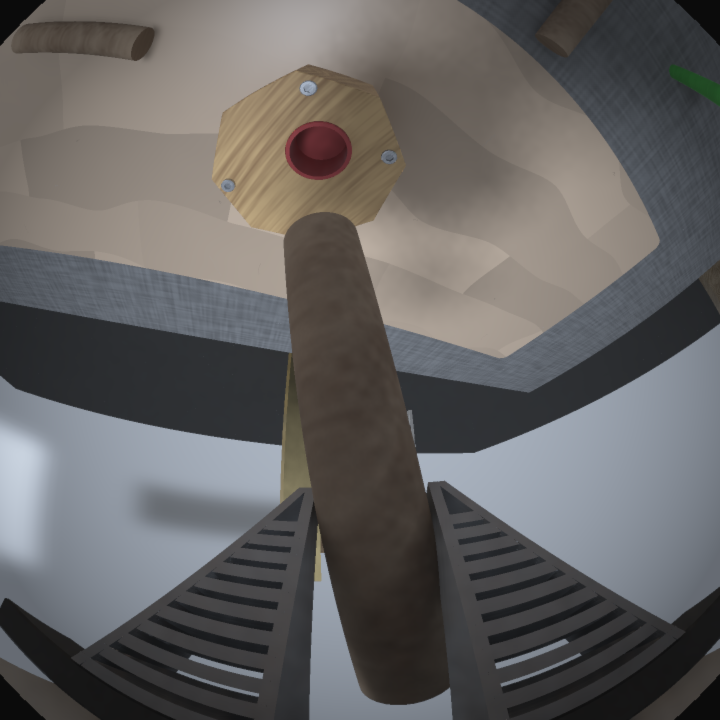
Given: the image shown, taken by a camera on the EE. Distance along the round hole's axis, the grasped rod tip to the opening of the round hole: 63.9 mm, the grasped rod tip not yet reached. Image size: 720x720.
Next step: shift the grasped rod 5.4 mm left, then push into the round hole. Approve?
No. Swing the grasped rod's rear end 10.3° left and 3.5° towards the camera, pivoting on its leading end. Then make that move, and guide it straight in.

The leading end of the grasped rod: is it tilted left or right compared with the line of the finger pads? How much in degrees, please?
Left, 9.0°
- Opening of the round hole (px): (318, 152)
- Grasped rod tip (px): (320, 241)
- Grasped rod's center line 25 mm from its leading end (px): (335, 320)
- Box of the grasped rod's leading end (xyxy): [283, 211, 357, 266]
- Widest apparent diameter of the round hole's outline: 58 px
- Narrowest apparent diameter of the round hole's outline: 50 px
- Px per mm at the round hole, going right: 2.4
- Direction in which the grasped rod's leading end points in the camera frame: [-0.19, -0.90, 0.39]
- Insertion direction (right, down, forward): [-0.03, -0.87, 0.49]
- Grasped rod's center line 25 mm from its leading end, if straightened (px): (314, 316)
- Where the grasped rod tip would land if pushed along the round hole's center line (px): (330, 154)
